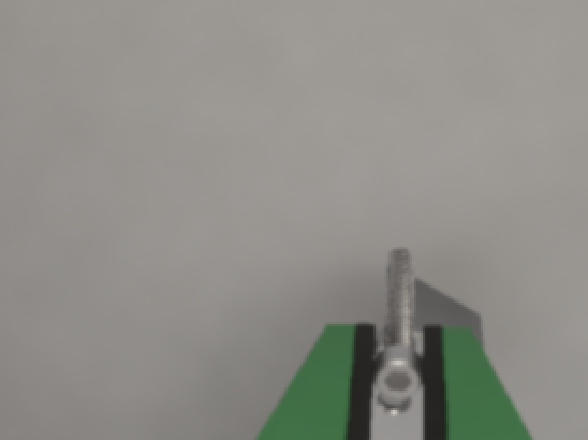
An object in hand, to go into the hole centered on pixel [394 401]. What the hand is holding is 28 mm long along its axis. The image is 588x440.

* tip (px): [400, 258]
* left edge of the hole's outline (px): [379, 400]
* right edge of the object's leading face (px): [413, 258]
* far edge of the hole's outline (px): [393, 411]
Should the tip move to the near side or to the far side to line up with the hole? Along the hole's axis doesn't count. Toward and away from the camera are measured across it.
far side
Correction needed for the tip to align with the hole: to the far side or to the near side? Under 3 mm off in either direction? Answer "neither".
far side
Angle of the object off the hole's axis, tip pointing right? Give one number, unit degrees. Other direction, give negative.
0.4
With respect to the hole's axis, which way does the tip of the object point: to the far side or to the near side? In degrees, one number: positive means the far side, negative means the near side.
-0.8
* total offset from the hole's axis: 29.3 mm
